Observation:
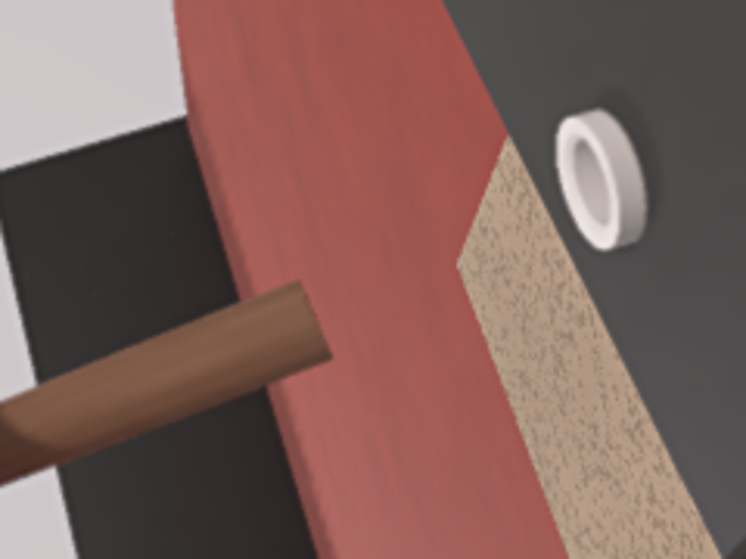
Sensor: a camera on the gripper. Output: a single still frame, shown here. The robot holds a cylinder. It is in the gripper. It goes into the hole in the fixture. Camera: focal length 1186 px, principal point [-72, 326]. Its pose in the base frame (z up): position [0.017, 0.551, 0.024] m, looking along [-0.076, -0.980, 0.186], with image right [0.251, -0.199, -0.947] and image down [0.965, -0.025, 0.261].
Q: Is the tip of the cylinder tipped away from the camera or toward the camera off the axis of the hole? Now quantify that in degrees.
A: toward, 7 degrees

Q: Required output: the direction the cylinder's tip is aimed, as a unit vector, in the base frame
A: [-0.13, 0.13, -0.98]

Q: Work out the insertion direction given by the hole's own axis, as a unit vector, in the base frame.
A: [0.00, 0.00, -1.00]

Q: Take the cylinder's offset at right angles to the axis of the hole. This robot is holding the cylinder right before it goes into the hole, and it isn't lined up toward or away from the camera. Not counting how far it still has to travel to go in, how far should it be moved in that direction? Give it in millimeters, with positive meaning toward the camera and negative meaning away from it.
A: -5 mm

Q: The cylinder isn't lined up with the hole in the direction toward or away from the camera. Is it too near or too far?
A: Too near

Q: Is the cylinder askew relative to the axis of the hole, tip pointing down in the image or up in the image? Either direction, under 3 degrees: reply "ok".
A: up

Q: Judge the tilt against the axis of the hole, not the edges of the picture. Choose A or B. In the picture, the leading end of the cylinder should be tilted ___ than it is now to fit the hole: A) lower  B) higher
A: A

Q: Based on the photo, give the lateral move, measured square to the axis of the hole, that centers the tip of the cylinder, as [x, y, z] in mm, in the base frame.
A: [-5.3, -5.2, 0.0]

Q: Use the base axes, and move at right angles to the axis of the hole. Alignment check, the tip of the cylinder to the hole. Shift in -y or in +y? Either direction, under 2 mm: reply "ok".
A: -y

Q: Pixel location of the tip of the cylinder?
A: [316, 318]

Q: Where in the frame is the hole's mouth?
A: [586, 183]

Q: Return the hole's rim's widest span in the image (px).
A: 91 px

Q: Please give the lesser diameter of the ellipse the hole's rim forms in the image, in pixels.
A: 34 px

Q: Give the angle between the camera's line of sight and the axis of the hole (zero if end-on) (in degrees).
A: 71 degrees

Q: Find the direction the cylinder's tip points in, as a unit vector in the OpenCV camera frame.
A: [0.87, -0.38, -0.30]

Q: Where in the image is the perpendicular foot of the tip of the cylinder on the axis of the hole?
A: [292, 263]

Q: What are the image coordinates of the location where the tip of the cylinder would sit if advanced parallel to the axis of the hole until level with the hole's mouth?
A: [628, 237]

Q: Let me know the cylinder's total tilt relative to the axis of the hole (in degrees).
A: 11 degrees

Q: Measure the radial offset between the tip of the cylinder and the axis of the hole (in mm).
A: 7 mm
